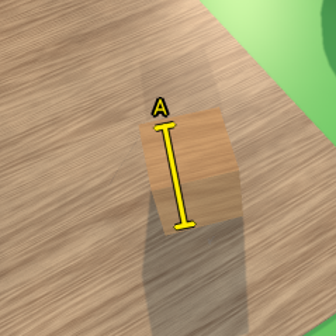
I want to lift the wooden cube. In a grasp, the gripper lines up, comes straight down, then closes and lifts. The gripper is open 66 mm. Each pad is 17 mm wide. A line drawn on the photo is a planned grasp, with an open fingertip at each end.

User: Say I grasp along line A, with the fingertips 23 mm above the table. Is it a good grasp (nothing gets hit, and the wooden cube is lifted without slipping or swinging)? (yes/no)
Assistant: yes
